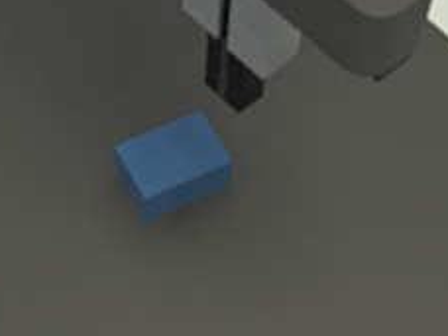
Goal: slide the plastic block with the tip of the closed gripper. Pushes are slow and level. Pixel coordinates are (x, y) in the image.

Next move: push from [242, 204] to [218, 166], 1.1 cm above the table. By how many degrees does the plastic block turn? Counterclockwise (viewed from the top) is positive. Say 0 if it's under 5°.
32
